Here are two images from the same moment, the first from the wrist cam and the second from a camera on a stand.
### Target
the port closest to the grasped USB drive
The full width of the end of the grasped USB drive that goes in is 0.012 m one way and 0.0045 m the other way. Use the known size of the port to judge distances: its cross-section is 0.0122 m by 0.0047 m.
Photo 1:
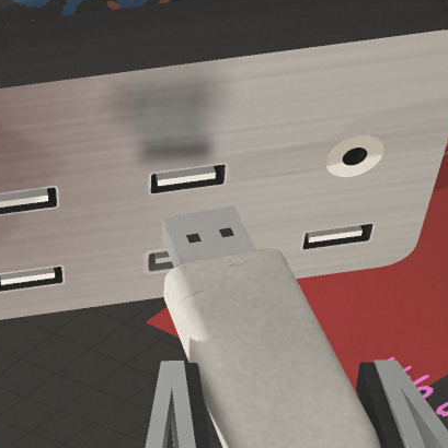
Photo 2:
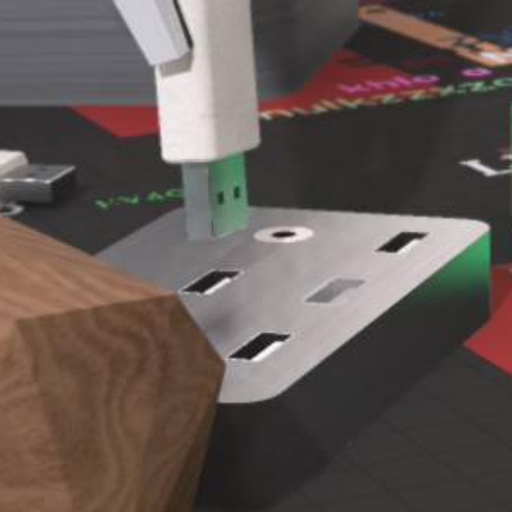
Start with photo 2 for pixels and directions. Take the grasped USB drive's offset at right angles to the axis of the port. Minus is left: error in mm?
1.5 mm

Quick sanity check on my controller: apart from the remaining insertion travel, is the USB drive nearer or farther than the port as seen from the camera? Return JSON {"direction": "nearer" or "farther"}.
{"direction": "nearer"}

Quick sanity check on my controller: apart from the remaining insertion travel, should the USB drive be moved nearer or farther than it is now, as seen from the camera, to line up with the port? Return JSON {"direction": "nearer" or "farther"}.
{"direction": "farther"}

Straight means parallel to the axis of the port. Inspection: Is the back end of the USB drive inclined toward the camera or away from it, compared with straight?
The back end is inclined 6.0° away from the camera.

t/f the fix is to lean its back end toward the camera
true
